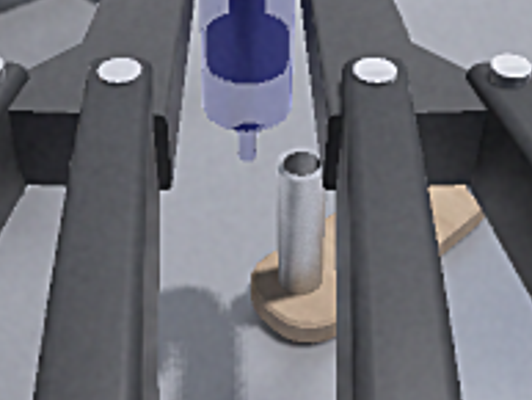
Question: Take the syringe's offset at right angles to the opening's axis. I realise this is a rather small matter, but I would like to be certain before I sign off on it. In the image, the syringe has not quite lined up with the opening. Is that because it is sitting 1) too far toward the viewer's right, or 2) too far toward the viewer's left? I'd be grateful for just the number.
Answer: 2
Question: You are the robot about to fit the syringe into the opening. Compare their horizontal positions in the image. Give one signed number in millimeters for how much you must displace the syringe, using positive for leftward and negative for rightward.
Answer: -10.6 mm
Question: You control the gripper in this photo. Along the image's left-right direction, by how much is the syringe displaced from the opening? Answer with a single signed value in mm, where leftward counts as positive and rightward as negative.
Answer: +10.6 mm
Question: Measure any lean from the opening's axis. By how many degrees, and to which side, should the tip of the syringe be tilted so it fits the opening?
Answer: 2° to the right
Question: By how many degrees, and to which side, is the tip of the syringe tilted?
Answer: 2° to the left
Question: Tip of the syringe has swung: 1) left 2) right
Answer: 1
